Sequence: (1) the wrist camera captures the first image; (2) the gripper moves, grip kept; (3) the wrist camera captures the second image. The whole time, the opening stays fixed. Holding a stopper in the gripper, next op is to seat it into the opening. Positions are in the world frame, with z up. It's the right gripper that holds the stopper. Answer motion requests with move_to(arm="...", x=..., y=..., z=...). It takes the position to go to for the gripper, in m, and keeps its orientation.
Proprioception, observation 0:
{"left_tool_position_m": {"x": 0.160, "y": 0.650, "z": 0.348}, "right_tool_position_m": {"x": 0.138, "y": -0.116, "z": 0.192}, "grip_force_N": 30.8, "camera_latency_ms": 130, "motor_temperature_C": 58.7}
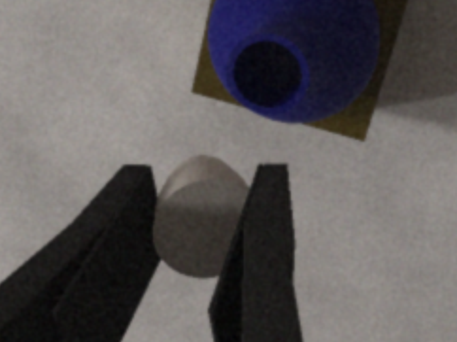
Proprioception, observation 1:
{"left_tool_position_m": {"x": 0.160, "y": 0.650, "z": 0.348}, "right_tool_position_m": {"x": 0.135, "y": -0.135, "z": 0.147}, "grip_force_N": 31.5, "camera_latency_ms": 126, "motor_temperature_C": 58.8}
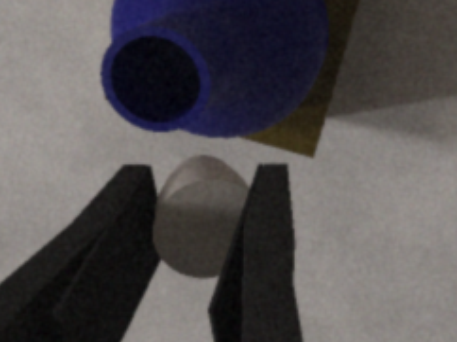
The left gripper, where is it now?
{"x": 0.160, "y": 0.650, "z": 0.348}
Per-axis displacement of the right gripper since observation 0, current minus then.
{"x": -0.003, "y": -0.019, "z": -0.045}
